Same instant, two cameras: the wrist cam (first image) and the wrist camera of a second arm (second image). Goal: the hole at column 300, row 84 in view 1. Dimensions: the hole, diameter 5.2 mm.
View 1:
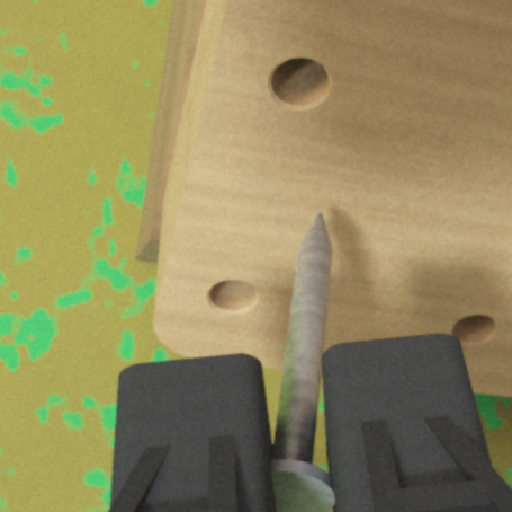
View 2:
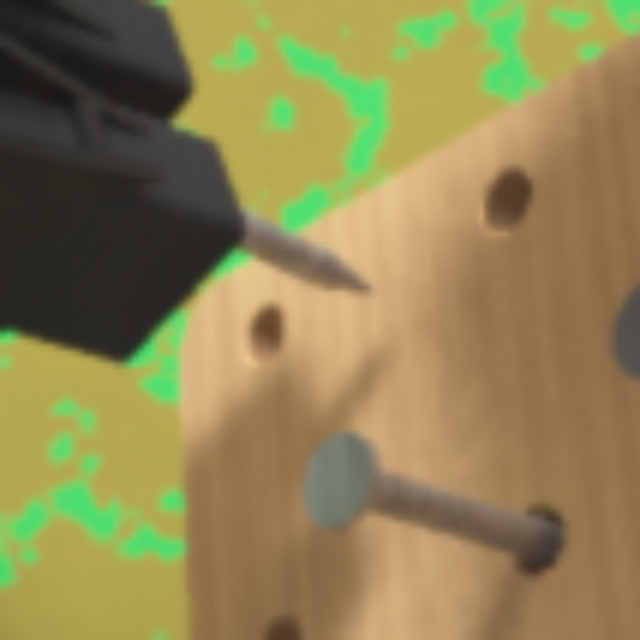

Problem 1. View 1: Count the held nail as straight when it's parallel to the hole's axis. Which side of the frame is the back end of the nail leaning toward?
Left

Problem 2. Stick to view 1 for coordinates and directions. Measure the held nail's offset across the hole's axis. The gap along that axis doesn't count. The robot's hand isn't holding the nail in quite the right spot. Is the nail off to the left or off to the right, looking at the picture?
It's off to the right.

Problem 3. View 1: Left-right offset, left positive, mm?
-1 mm

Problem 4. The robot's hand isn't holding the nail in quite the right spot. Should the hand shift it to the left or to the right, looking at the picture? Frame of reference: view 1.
It should shift it to the left.

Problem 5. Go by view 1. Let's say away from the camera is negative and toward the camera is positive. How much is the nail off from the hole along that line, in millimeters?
-12 mm

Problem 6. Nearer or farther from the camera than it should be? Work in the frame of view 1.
farther
